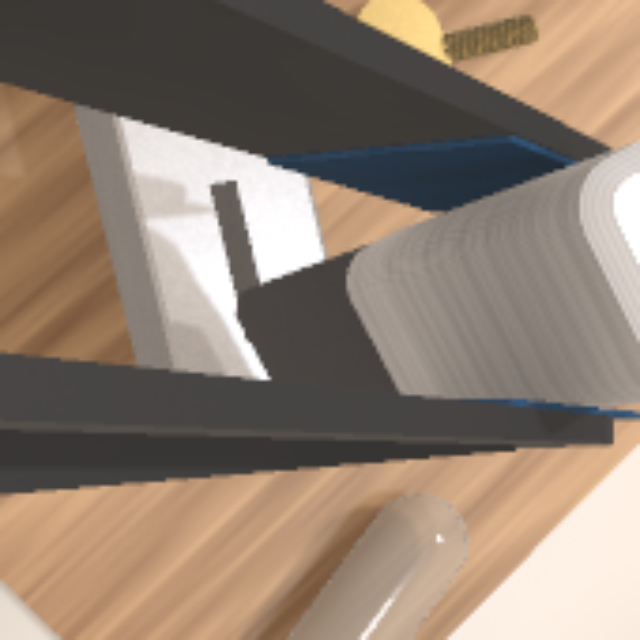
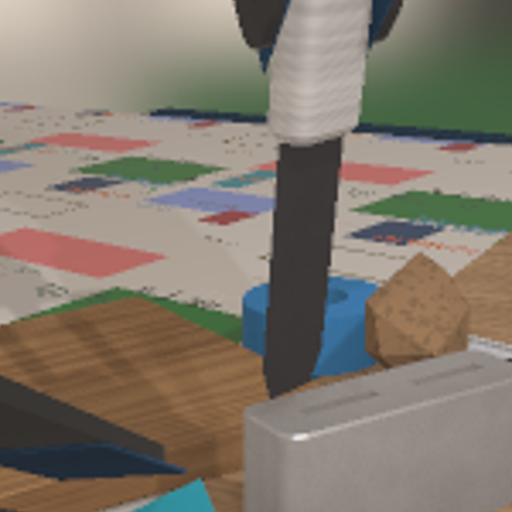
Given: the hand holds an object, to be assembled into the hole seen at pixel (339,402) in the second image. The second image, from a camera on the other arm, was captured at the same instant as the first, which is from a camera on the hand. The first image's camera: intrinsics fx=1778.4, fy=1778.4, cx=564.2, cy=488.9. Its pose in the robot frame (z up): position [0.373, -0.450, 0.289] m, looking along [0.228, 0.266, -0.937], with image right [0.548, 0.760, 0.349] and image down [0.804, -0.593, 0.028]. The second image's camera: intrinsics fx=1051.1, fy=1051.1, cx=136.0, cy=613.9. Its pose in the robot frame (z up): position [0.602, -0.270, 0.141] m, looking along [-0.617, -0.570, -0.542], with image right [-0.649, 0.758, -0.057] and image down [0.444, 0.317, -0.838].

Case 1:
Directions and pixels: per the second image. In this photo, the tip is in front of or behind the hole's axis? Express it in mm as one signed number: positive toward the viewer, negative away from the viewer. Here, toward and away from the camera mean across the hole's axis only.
7.2
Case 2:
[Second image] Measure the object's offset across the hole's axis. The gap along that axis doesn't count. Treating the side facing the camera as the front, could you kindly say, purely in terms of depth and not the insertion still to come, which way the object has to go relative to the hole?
Toward the back
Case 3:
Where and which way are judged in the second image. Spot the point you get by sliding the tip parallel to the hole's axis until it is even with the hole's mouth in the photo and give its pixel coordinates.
(289, 413)
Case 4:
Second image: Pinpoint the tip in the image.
(289, 390)
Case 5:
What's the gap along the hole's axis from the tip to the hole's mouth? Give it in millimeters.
5.9 mm
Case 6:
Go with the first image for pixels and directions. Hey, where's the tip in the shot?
(263, 361)
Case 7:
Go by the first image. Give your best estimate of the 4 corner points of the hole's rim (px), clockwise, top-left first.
(209, 184), (235, 179), (273, 337), (246, 343)
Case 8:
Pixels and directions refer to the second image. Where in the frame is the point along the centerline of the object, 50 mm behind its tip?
(308, 179)
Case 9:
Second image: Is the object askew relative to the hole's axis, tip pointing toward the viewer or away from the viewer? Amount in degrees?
away, 5 deg
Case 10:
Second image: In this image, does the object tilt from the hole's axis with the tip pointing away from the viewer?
yes
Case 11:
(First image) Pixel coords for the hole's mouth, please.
(241, 261)
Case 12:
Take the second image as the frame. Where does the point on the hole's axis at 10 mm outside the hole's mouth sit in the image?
(341, 364)
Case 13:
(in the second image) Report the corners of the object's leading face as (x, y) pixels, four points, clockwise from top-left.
(269, 399), (307, 381), (309, 381), (271, 400)
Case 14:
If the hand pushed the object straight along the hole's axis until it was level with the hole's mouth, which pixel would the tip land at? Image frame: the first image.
(255, 363)
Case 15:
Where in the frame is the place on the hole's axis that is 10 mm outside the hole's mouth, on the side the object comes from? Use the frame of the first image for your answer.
(254, 254)
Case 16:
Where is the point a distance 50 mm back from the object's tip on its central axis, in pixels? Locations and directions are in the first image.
(389, 332)
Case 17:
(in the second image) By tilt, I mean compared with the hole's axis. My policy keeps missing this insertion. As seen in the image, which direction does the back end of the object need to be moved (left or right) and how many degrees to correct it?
Left, 4 degrees
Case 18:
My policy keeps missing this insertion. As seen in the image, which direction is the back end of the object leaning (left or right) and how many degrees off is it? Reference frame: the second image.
Right, 4 degrees
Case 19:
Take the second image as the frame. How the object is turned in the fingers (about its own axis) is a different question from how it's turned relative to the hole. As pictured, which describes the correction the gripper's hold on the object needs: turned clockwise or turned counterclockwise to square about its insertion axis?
It needs to be turned clockwise.
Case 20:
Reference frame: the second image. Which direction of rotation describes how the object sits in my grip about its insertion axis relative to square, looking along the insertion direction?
Counterclockwise
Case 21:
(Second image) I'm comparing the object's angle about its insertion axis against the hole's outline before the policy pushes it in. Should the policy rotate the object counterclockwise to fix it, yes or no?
No.
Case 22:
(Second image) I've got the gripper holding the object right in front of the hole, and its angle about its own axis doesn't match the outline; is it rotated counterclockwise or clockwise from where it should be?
It's rotated 16° counterclockwise from where it should be.
